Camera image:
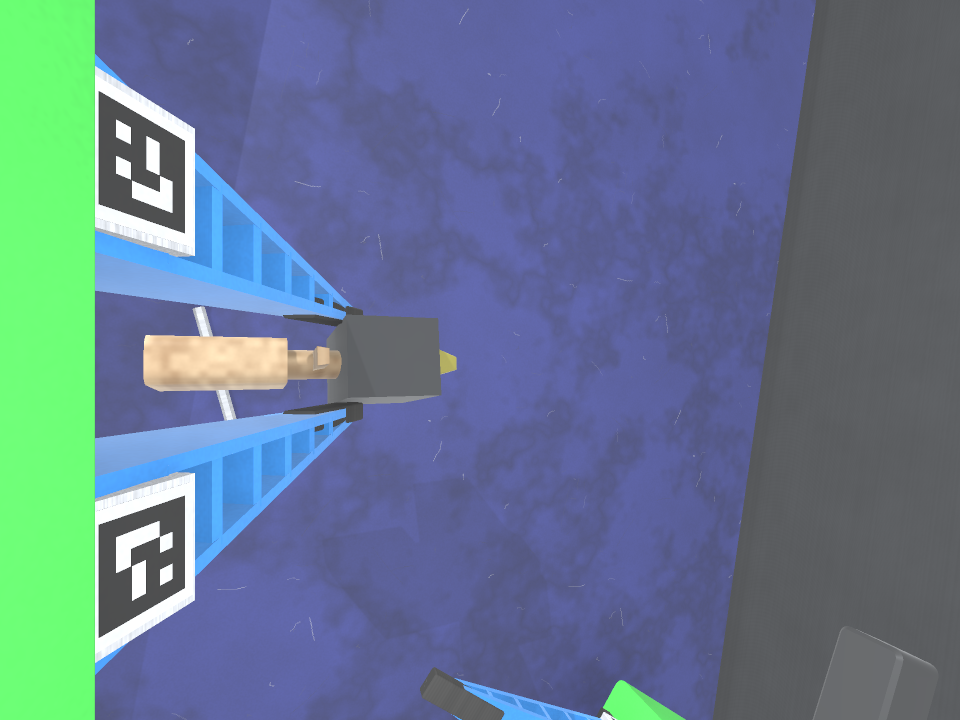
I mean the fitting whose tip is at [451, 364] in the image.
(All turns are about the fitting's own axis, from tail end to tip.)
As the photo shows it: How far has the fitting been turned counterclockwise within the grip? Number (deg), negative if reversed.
7

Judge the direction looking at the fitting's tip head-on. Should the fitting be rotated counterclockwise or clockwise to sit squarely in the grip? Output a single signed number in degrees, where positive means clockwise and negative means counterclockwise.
-7

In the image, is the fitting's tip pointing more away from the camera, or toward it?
Away

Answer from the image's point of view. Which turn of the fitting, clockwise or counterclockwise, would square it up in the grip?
Clockwise

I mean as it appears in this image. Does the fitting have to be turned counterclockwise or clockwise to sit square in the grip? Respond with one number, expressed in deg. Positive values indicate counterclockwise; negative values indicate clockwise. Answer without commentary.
-7
